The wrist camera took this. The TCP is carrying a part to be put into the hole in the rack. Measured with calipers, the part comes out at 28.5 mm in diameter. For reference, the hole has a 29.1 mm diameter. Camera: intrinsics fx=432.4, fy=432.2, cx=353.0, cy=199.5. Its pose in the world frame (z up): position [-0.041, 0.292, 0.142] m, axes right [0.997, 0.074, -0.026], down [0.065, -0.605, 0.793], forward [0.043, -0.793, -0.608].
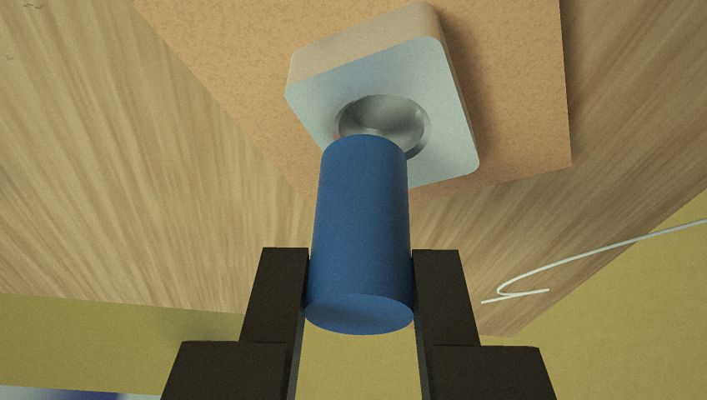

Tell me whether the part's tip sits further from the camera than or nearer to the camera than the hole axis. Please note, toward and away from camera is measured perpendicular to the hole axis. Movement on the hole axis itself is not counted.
further

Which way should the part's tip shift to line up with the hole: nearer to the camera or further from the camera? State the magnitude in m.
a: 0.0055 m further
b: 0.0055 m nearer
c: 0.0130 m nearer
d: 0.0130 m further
b

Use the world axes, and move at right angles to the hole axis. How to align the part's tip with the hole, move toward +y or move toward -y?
+y
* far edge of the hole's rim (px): (380, 162)

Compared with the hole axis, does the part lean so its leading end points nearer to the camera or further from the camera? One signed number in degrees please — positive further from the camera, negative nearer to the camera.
-1

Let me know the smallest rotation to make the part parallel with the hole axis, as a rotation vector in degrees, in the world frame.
[-1, 1, 0]
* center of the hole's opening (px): (381, 132)
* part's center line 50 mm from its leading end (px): (359, 308)

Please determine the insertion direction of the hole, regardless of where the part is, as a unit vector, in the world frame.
[0.00, 0.00, -1.00]
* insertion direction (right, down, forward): [0.03, -0.79, 0.61]
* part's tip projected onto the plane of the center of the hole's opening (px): (364, 144)
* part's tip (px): (363, 164)
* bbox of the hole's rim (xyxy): [338, 98, 425, 162]
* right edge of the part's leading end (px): (406, 164)

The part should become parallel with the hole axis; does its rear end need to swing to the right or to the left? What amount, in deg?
right, 1°

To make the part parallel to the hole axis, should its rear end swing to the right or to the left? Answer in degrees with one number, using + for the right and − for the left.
+1
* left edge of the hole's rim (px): (338, 133)
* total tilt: 1°
